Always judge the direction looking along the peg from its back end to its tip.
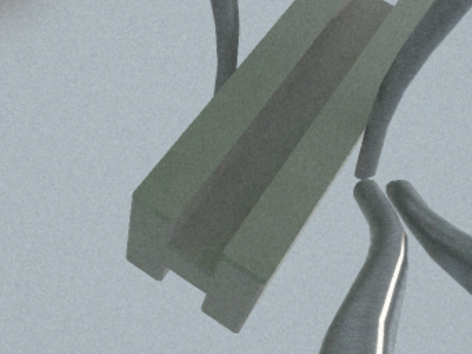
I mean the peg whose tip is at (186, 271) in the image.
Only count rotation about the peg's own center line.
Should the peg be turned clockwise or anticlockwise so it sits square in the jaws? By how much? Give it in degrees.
Clockwise, 17°
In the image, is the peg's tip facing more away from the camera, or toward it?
Toward
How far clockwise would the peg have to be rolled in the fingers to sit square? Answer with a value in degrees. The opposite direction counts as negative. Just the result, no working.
17
